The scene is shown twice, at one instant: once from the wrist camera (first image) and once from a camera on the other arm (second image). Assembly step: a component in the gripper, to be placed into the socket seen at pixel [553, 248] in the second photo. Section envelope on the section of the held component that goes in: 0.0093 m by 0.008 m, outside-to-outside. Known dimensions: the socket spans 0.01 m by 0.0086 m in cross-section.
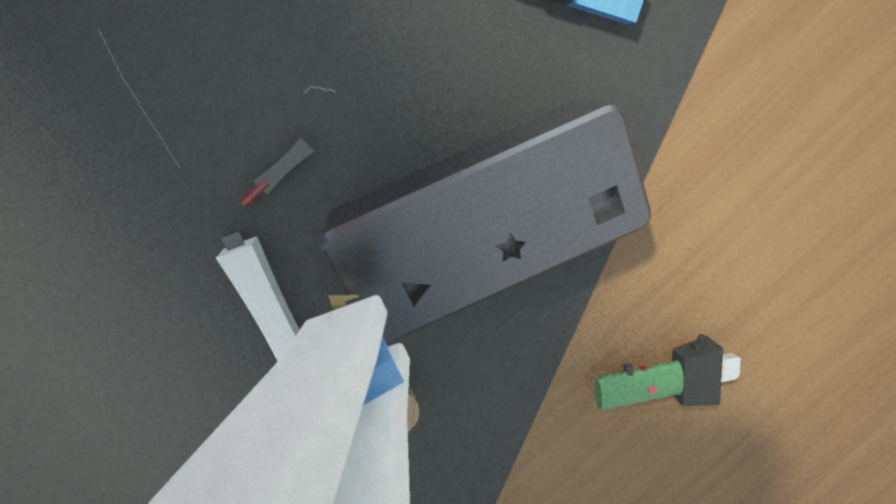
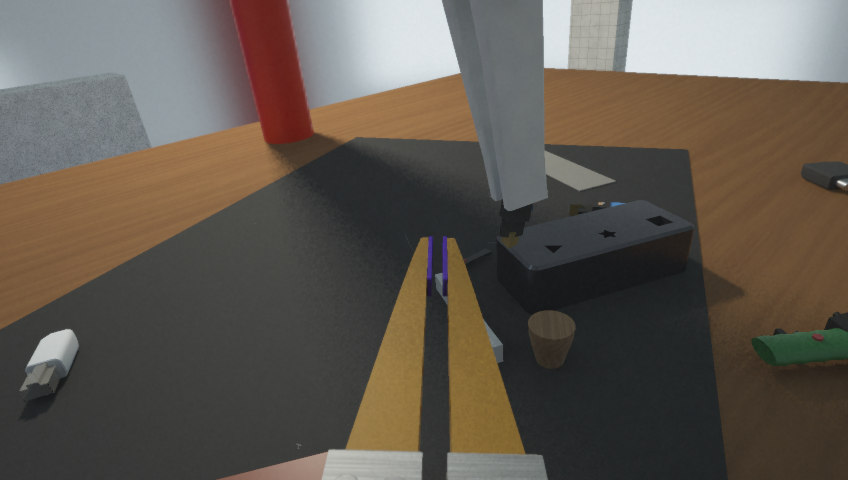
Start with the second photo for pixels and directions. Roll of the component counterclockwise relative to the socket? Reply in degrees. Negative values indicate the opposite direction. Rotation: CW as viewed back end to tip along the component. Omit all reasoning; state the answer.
1

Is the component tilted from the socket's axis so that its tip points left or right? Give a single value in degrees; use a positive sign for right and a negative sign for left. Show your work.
Tip at (509, 244)
10 mm back along its center line: (512, 228)
If it were straight, that would be at (509, 228)
The difference has a component of 3.1 px right
At about 1.9 px/mm, that's 3.1 / 1.9 = 1.6 mm
Its back end leans asin(1.6 / 10) = 9° that way, so its tip points left
Answer: -9
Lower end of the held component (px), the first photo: (342, 302)
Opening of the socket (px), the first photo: (415, 291)
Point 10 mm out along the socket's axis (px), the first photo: (418, 304)
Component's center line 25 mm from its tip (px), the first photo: (354, 335)
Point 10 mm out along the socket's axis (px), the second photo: (553, 231)
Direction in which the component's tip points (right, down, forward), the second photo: [-0.08, 0.89, 0.45]
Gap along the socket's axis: 3.6 mm
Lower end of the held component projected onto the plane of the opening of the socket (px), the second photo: (509, 250)
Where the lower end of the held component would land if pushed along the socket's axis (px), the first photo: (343, 298)
